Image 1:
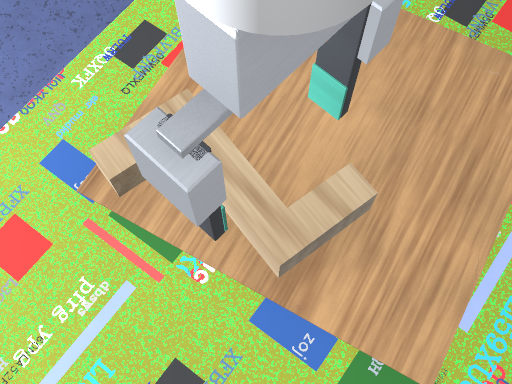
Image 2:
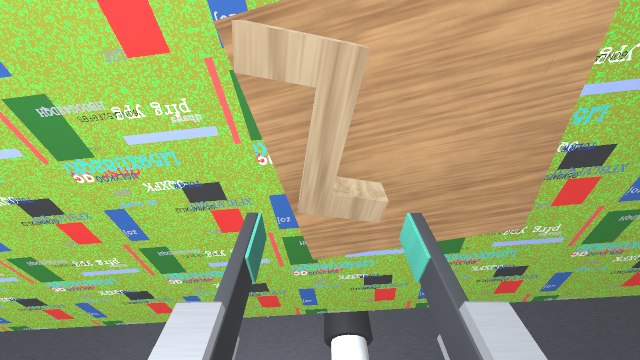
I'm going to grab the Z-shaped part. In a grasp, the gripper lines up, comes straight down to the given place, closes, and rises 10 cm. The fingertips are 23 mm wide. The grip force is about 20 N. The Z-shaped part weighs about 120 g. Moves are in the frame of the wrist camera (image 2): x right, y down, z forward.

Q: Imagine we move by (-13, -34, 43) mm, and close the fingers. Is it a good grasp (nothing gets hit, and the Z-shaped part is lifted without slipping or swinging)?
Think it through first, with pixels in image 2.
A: Open fingertips: (262, 174) and (368, 174)
Their height above the table: 25 mm
Way in: clear.
The fingers overlap it by 4 mm from their tips.
Width at the pads: 30 mm
Once gripped, the pads press on it head-on.
Weight: about 120 g
Center of mass: (325, 140), 27 mm horizontally from the middle of where it's gripped
The pads can hold that.
Answer: Yes
